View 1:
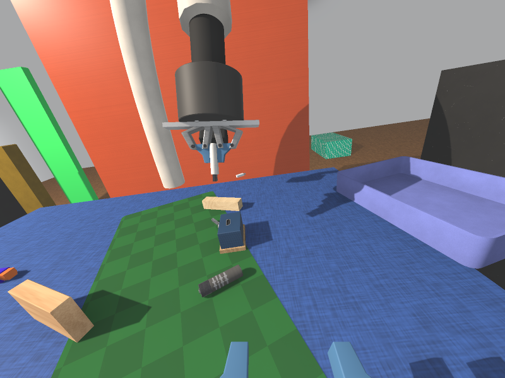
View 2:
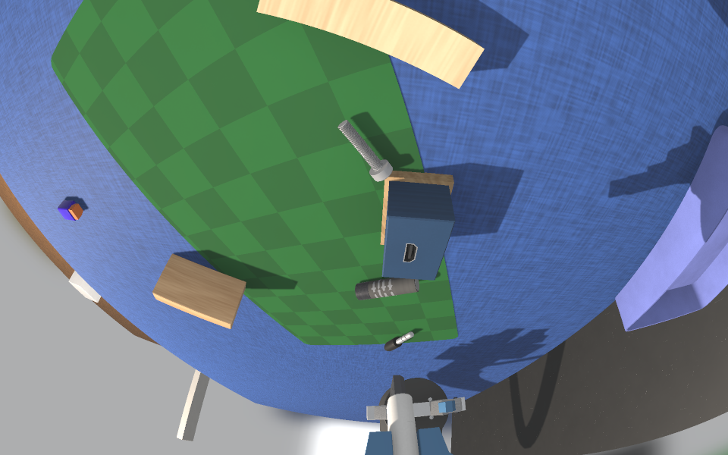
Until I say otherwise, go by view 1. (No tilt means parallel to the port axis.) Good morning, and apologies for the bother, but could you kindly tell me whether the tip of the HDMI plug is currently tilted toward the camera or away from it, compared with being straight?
Toward
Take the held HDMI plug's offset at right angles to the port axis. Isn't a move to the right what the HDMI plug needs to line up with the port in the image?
Yes
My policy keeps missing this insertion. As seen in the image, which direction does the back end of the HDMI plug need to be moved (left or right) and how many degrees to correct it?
Left, 10 degrees
